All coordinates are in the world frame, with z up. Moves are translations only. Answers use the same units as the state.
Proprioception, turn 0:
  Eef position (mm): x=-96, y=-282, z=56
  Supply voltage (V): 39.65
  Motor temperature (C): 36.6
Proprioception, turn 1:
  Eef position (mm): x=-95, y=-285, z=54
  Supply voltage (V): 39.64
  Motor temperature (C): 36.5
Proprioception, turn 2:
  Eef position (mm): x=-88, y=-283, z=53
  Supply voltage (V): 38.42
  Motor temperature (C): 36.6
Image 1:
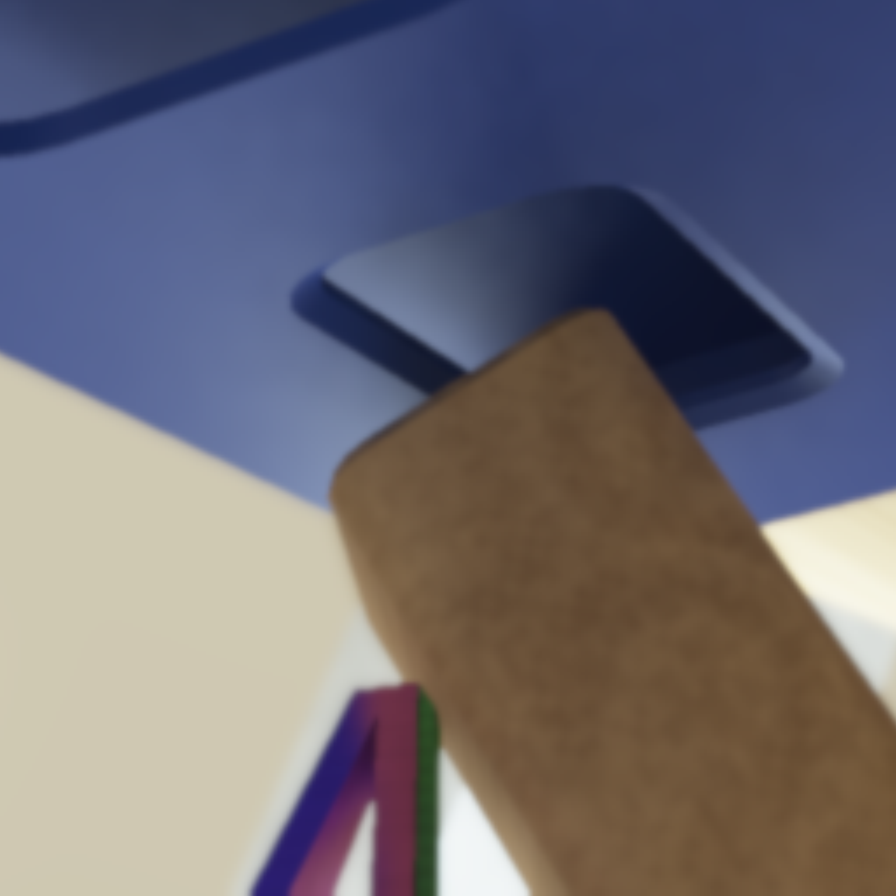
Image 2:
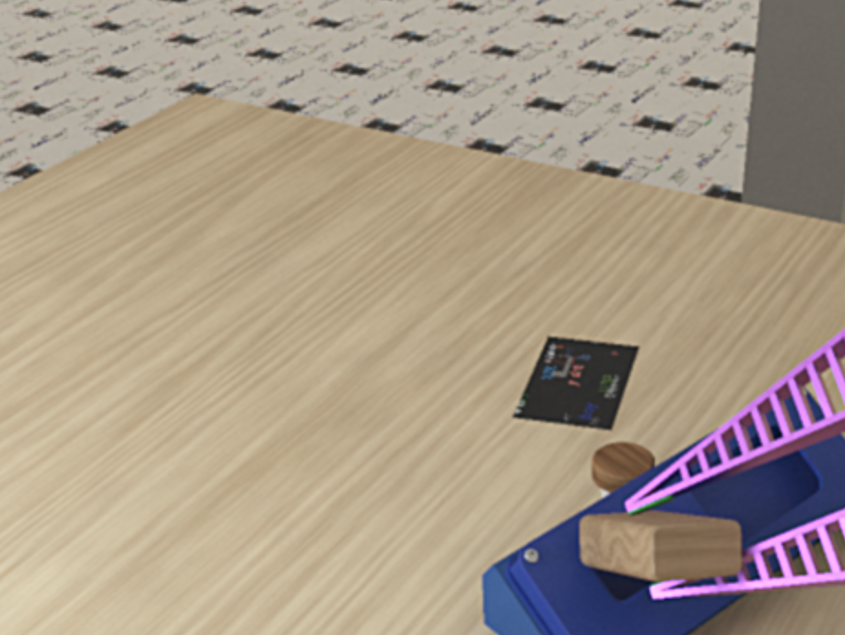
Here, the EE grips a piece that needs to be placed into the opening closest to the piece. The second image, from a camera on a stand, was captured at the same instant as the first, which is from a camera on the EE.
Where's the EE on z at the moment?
53
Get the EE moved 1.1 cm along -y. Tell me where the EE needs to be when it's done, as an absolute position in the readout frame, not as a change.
x=-88, y=-294, z=53
